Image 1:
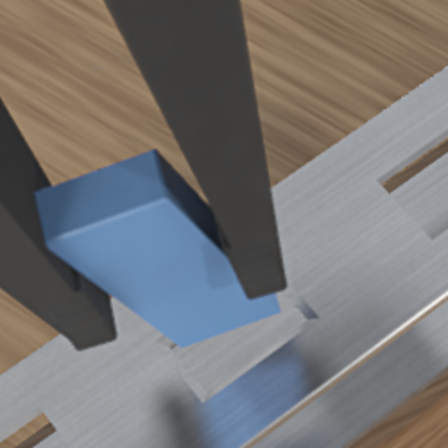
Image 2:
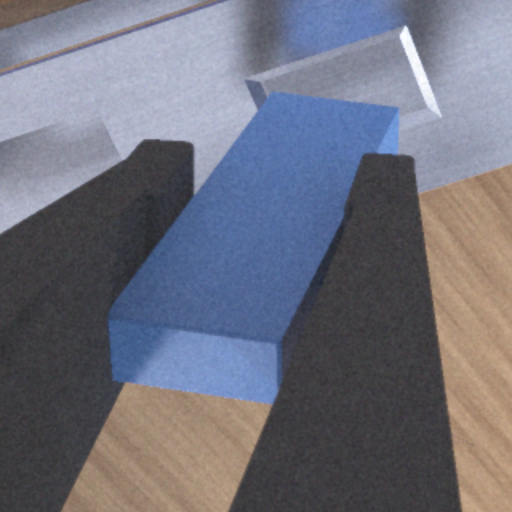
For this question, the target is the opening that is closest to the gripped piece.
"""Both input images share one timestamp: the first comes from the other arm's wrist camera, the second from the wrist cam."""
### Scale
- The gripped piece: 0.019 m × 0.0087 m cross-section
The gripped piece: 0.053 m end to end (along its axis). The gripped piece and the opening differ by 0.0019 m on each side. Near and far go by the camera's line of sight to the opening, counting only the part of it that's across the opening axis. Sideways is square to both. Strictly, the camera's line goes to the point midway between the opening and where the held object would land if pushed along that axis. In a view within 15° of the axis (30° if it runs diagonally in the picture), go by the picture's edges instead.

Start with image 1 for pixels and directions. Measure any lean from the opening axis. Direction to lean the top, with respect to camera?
Away from the camera.
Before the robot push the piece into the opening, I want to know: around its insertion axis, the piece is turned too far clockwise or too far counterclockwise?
Too far clockwise
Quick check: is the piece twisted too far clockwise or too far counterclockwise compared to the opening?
clockwise
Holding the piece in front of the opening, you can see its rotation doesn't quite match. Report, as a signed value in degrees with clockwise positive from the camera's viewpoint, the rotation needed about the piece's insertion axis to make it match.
-23 degrees
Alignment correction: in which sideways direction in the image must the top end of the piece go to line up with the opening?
Right
